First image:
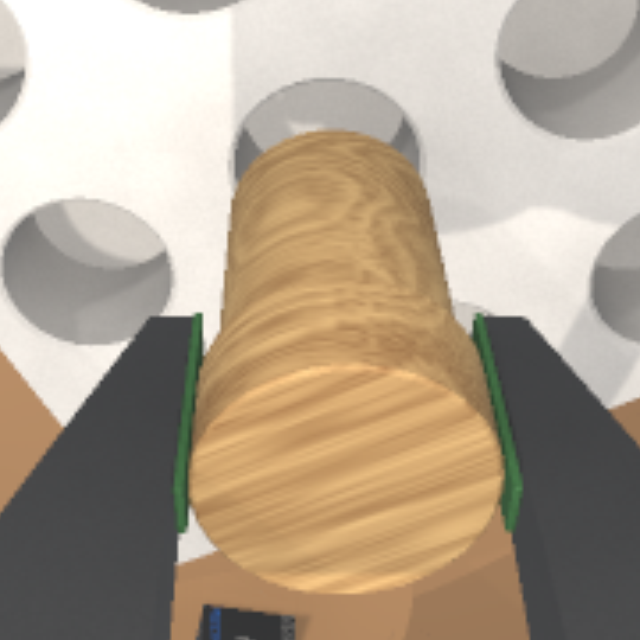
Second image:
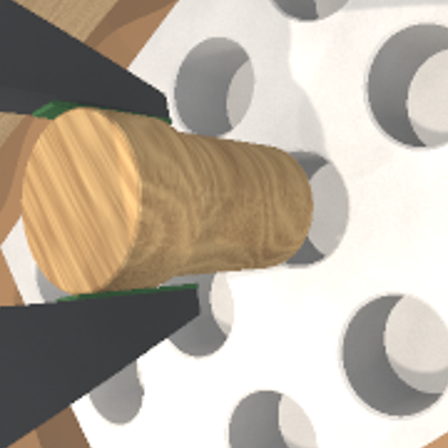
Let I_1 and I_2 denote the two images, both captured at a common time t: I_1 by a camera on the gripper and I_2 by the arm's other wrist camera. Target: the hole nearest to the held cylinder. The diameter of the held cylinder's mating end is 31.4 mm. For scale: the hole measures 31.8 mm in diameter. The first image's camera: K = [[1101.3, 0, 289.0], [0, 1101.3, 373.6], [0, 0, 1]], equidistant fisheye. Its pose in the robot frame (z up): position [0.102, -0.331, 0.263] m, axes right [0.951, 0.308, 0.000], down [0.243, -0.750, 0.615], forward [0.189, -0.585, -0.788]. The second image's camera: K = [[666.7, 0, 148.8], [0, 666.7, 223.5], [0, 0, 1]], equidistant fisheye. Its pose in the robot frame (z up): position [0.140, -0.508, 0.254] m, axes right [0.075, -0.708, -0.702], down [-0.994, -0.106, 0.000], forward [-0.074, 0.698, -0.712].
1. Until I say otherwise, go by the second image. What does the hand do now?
It's lined up and straight, so slide it straight in.

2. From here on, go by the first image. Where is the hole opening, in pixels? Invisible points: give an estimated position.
(327, 169)

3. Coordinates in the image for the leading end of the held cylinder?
(330, 220)

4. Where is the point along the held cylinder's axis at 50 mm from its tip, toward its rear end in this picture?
(343, 431)

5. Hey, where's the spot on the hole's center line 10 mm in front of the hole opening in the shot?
(329, 197)

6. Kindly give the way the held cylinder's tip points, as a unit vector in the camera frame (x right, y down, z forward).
[0.00, -0.62, 0.79]

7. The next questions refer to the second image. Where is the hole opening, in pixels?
(296, 208)

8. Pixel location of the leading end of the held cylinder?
(260, 206)

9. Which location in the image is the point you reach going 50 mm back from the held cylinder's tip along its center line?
(115, 202)

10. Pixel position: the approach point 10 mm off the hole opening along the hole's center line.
(276, 207)

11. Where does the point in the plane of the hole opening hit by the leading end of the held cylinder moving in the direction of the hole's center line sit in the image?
(296, 208)

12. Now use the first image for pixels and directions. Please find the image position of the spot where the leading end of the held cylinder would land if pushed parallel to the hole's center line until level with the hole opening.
(327, 169)
